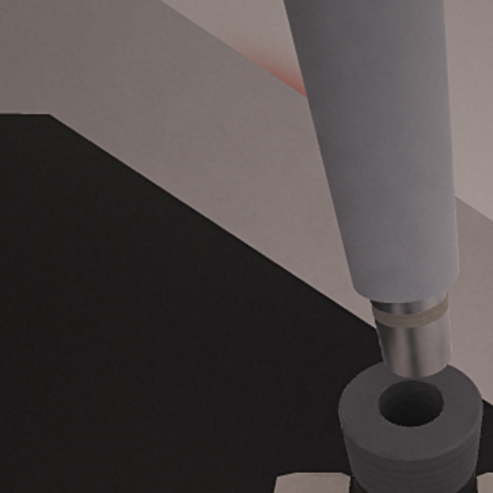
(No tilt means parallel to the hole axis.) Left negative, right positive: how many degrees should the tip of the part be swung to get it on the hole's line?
-5°
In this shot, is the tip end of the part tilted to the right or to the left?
It's tilted to the right.
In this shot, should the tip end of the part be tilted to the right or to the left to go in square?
It should be tilted to the left.
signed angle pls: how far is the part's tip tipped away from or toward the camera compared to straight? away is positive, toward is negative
-4°
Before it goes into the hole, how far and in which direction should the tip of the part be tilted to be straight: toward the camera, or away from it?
4° away from the camera
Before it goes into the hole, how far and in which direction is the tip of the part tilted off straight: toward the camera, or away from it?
4° toward the camera
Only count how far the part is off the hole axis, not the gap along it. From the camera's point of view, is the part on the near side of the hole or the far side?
The near side.
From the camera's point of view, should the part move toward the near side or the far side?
Toward the far side.
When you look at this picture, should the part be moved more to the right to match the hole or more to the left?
left
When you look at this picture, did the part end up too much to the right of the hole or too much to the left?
right
